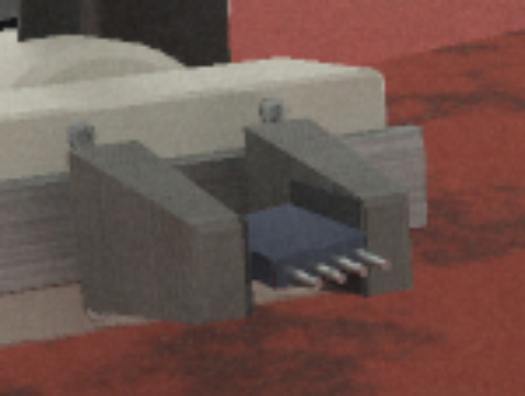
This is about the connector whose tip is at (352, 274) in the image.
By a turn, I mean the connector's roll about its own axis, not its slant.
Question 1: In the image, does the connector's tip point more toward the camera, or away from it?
toward

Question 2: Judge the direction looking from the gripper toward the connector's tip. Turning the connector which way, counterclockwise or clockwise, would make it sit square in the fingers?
counterclockwise

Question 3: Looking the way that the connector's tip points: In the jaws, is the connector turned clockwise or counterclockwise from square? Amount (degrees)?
clockwise, 5°

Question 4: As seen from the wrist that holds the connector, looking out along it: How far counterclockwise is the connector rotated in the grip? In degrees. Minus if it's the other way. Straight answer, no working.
-5
